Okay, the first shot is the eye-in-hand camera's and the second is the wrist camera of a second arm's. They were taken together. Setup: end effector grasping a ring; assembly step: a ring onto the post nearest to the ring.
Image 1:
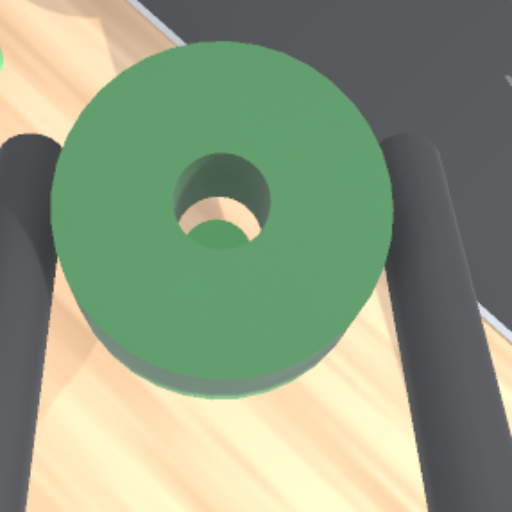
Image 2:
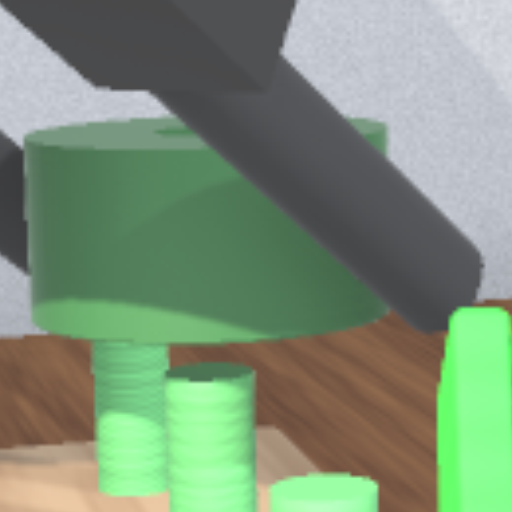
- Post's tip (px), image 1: [216, 255]
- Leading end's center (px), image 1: [218, 239]
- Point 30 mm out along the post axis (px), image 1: [224, 207]
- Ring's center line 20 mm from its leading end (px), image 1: [221, 202]
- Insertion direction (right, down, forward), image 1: [-0.01, 0.41, 0.91]
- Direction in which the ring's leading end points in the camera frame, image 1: [0.00, 0.43, 0.90]
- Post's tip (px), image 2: [208, 371]
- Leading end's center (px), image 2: [211, 313]
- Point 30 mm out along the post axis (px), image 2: [198, 110]
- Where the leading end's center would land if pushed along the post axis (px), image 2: [213, 370]
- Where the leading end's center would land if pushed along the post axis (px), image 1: [217, 249]
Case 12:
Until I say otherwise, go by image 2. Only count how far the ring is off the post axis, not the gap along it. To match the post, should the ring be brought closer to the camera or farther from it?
Closer
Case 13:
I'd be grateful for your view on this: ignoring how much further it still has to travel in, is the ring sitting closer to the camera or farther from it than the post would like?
farther
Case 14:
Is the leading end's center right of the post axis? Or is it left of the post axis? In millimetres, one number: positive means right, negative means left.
0.6
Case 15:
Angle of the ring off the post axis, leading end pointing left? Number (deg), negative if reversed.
0
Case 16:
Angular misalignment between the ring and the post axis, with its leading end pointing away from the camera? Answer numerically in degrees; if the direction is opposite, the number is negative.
-1
